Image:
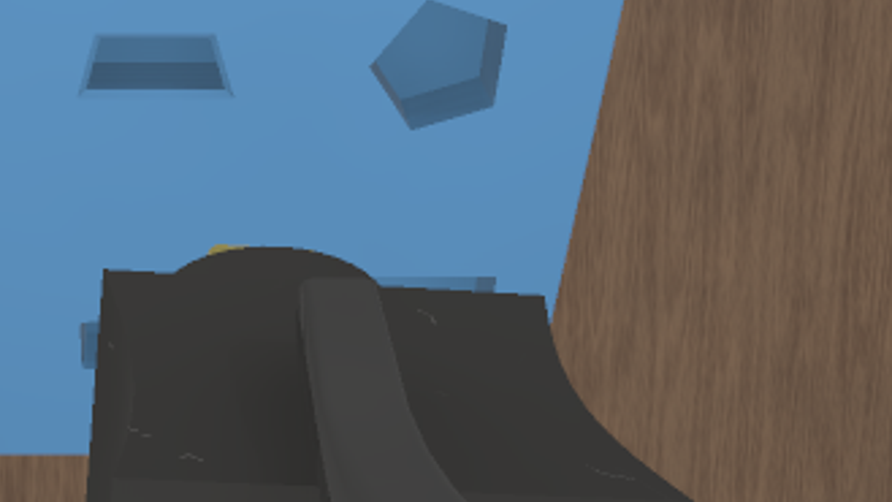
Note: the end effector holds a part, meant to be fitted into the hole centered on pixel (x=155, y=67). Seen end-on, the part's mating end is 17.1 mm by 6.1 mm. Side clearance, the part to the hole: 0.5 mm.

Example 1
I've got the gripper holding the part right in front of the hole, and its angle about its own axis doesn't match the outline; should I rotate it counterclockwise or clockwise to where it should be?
Rotate it 6° counterclockwise.
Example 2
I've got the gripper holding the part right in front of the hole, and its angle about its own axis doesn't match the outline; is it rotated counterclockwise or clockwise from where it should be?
It's rotated 6° clockwise from where it should be.
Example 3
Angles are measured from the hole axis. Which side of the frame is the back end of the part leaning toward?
Right
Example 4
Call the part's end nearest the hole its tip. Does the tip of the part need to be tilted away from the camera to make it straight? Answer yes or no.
no
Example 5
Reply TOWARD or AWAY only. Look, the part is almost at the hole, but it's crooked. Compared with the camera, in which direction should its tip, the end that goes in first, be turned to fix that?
TOWARD
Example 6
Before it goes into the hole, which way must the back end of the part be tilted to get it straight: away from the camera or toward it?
The back end must be tilted 6° away from the camera.
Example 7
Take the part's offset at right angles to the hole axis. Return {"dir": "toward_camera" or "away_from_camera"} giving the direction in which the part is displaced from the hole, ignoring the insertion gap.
{"dir": "away_from_camera"}
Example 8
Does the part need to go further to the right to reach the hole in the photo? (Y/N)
N
